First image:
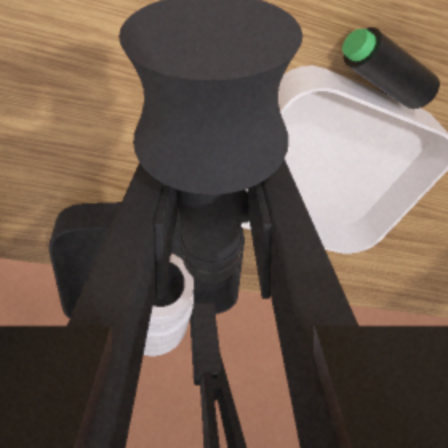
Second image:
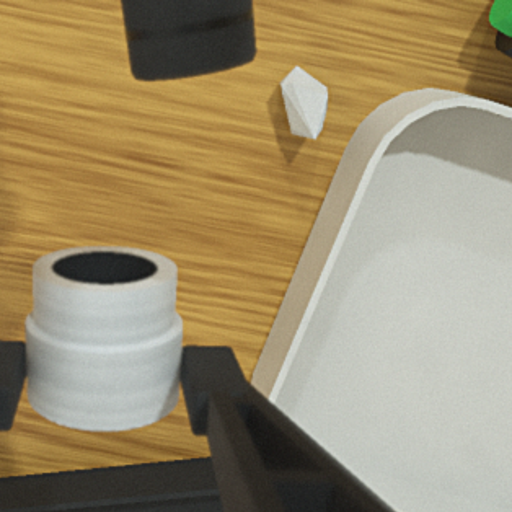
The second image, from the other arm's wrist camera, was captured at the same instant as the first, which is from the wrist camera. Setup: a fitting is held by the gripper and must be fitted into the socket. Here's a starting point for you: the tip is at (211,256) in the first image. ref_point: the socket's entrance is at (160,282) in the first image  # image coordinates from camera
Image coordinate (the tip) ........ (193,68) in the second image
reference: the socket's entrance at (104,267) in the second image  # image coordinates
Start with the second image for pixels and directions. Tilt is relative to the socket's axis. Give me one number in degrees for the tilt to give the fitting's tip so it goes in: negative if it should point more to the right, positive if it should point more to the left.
+10°
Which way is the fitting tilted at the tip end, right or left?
Right
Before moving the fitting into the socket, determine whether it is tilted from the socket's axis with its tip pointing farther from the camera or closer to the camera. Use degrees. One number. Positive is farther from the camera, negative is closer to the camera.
1
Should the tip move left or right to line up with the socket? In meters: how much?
Left, 0.0130 m
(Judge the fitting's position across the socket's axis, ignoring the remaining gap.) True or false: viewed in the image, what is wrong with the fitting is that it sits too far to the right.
True
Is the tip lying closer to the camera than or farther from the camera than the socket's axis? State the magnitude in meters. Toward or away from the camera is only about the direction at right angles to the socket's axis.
Closer, 0.0115 m
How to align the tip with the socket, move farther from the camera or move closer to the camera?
Farther
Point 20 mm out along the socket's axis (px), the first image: (166,249)
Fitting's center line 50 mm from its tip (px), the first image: (211,137)
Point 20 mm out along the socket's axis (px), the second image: (106,150)
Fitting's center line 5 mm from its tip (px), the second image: (189,31)
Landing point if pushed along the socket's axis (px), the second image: (181,291)
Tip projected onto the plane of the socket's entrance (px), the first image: (195,315)
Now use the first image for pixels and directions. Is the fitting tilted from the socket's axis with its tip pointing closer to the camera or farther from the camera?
Farther
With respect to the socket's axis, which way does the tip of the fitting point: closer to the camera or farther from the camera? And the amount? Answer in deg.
Farther, 3°
